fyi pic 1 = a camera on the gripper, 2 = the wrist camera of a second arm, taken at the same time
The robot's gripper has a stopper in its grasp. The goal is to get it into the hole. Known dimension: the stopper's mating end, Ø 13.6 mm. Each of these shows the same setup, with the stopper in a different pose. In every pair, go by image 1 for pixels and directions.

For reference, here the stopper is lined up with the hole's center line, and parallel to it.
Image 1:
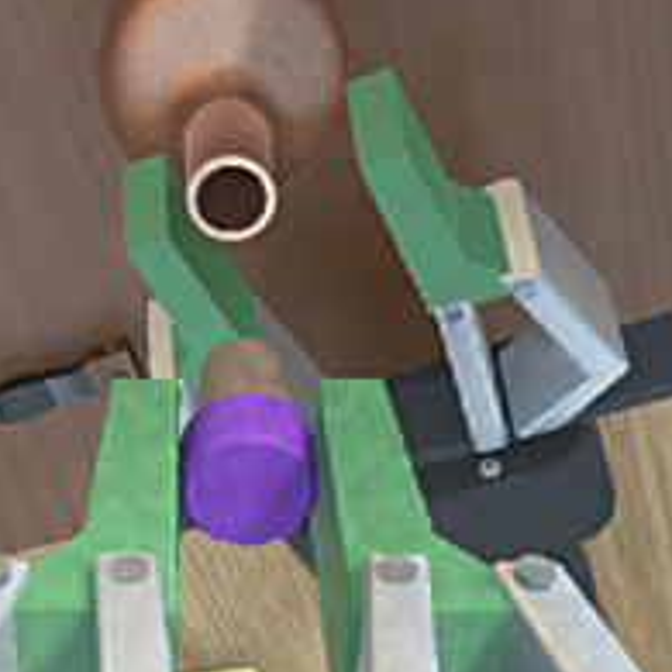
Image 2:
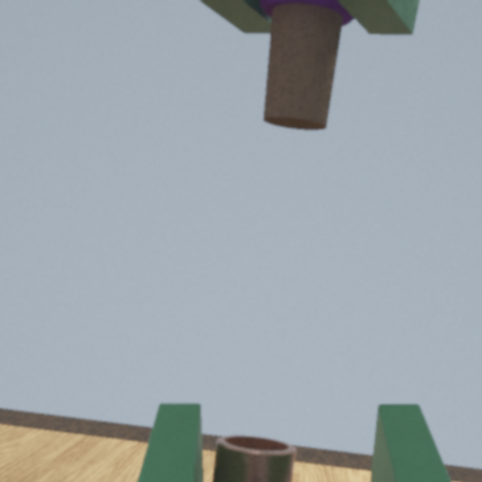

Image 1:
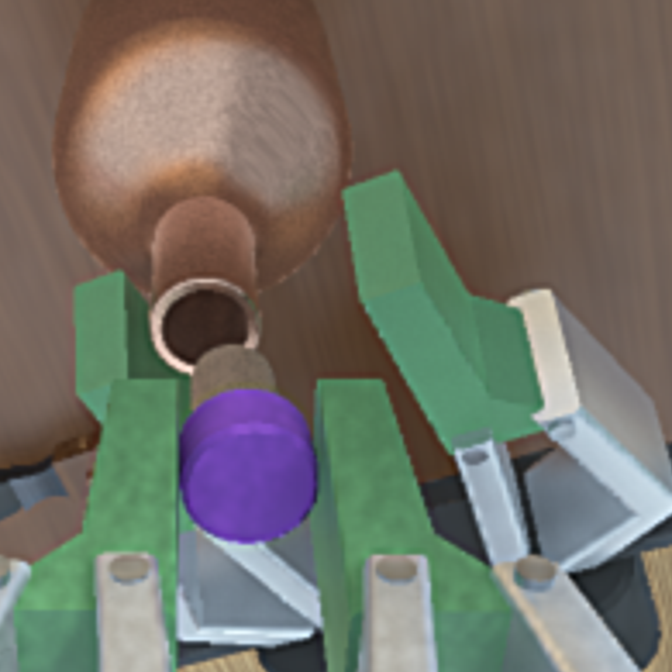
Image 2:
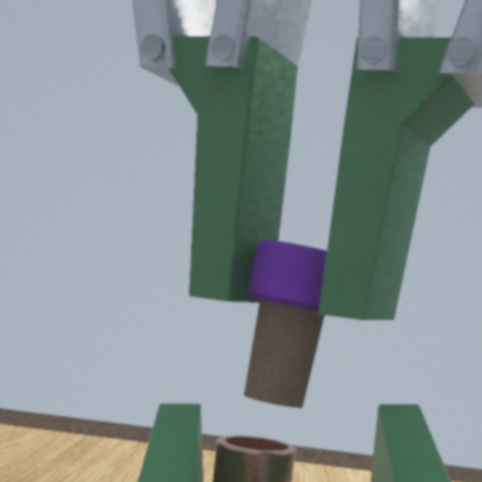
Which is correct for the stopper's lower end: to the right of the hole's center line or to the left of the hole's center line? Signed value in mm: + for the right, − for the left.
4
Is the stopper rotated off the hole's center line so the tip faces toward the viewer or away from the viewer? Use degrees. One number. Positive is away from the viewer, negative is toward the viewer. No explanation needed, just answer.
4
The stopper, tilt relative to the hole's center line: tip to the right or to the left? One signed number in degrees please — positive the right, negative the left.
-3
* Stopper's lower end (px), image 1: (232, 382)
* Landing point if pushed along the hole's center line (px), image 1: (230, 349)
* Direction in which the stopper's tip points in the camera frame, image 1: [-0.06, -0.52, 0.85]
